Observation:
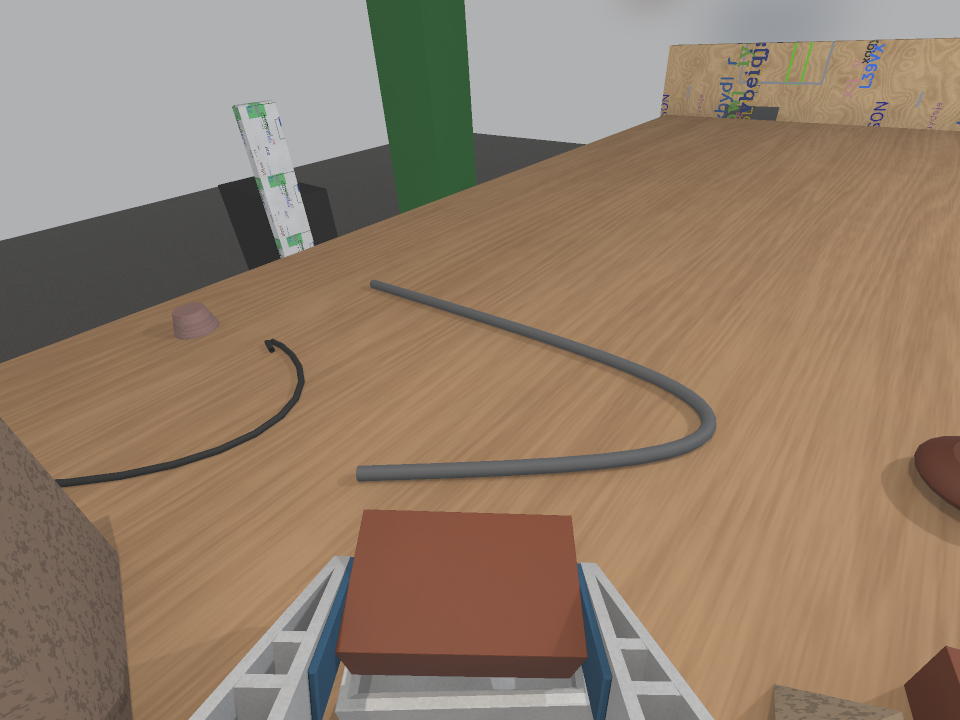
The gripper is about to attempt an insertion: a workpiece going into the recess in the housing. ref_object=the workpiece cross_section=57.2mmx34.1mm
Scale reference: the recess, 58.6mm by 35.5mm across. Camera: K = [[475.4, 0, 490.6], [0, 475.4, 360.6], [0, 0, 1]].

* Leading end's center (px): (464, 606)
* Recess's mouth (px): (468, 618)
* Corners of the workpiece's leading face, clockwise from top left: (374, 544), (557, 550), (569, 678), (351, 674)
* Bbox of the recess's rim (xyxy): [355, 560, 577, 690]
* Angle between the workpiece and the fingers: 61°
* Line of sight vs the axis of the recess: 27°
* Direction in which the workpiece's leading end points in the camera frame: [-0.05, 0.69, 0.73]
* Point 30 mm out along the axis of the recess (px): (459, 560)
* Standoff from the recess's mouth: 6.4 mm
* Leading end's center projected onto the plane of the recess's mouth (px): (466, 617)
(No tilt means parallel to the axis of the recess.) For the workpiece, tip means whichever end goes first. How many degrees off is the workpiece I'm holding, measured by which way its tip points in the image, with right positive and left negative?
-4°
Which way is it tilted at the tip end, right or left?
left
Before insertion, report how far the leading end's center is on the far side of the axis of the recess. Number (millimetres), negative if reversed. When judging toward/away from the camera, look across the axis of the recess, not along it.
+0.4
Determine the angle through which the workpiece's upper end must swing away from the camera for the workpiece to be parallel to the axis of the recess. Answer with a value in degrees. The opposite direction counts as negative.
+12
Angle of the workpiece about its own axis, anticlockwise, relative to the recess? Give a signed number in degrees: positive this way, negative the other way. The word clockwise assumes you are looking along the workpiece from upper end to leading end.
-1
